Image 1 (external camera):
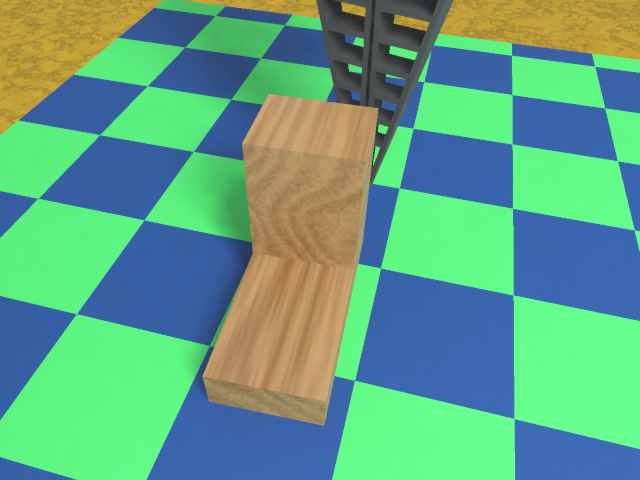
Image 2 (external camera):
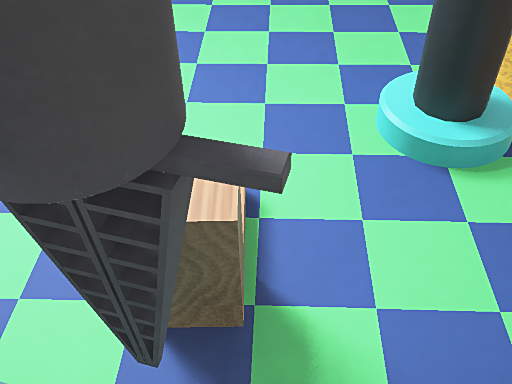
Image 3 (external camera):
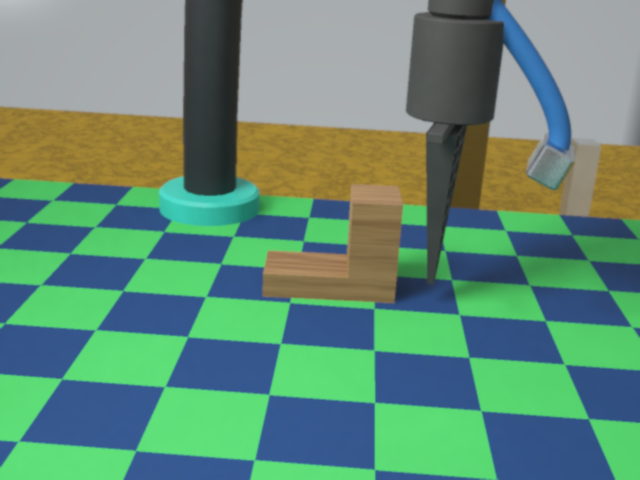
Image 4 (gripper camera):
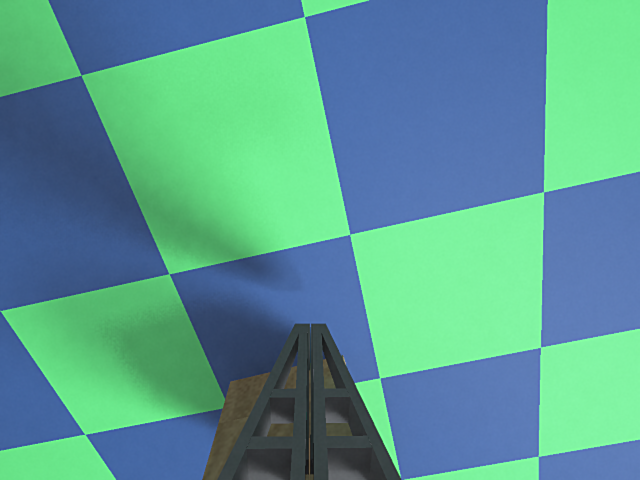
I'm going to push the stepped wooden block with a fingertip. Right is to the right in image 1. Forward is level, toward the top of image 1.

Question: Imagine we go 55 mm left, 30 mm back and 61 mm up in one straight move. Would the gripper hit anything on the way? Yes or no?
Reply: Yes
